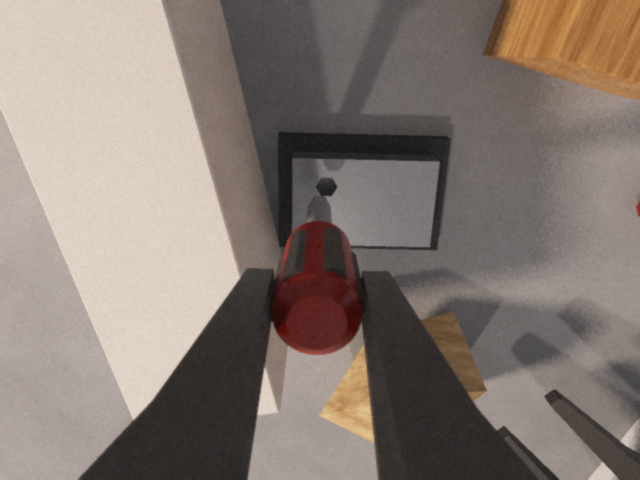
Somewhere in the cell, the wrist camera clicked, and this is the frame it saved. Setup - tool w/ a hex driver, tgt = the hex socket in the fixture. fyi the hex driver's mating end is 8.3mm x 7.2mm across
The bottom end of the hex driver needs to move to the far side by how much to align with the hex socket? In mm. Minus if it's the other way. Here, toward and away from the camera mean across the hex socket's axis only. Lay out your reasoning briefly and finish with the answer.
Tip at (319, 205), hex socket at (326, 187)
Gap along the axis ≈ 15.9 mm
Pushed straight in, it lands at (319, 193)
Its miss has a component of 6.1 px to the far side
Scale that way ≈ 2.48 px/mm
Offset = 6.1 / 2.48 = 2.5 mm
Final answer: -2.5

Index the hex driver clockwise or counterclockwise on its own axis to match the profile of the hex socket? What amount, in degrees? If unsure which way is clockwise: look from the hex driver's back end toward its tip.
2° counterclockwise

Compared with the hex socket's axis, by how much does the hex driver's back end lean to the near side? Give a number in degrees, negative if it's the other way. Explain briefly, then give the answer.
If it were straight, the hex driver would be seen about 18° from end-on
It's seen about 14° from end-on
Its back end leans 18 - 14 = 4° to the near side, so its tip points to the far side
Final answer: +4
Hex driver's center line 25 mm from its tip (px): (318, 225)
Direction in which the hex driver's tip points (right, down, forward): [0.00, -0.31, 0.95]
